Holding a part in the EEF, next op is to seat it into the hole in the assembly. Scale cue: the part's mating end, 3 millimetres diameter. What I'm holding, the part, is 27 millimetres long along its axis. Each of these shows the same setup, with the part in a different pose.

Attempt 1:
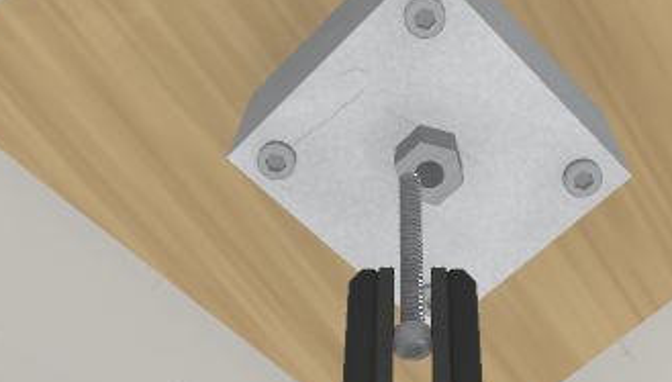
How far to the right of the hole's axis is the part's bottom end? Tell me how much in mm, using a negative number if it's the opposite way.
-2.7
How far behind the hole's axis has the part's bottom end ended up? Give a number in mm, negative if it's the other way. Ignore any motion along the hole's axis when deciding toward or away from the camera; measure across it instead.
-4.9
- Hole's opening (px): (429, 174)

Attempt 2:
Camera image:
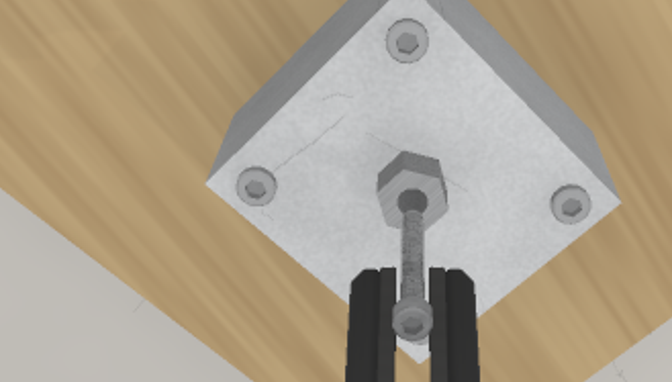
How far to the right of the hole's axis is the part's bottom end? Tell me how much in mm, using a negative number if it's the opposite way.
0.0
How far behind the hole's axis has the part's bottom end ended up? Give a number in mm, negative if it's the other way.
0.0
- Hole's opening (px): (412, 202)

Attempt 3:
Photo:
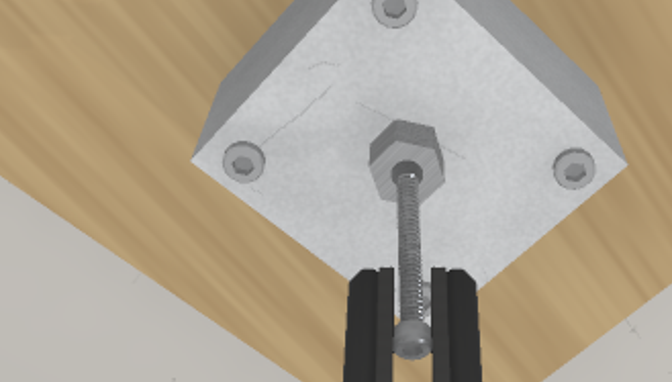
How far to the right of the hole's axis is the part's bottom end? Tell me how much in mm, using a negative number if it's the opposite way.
0.1
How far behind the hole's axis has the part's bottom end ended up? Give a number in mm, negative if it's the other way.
-0.2
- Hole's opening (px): (407, 174)

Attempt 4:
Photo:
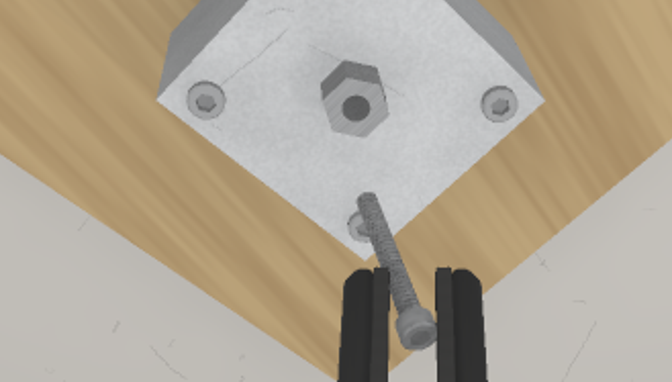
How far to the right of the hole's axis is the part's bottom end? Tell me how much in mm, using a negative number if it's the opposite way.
-0.4
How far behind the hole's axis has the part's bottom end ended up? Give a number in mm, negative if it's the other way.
2.3
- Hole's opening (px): (356, 108)

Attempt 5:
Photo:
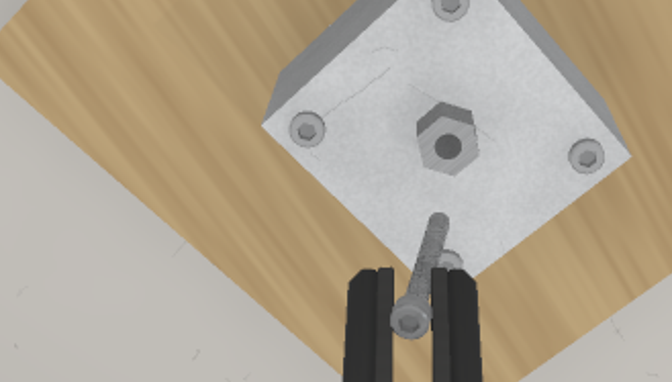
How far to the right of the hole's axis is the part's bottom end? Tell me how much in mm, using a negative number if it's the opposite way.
-2.0
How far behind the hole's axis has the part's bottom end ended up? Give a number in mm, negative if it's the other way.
0.3
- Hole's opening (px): (448, 146)

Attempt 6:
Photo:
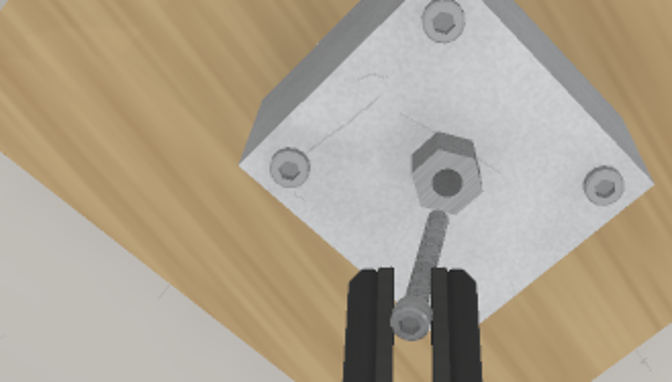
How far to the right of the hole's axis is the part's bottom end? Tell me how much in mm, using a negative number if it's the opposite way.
-1.5
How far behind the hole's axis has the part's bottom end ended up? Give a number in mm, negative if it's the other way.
2.3
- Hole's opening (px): (447, 183)

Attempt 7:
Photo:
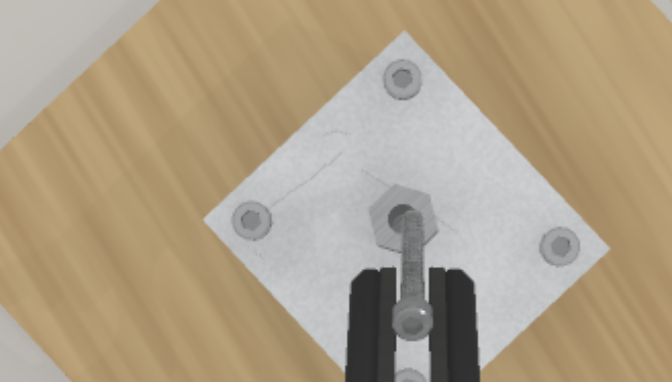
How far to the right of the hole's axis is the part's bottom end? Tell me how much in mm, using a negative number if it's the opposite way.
1.5
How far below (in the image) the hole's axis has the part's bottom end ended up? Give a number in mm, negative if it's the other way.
0.5
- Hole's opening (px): (403, 219)
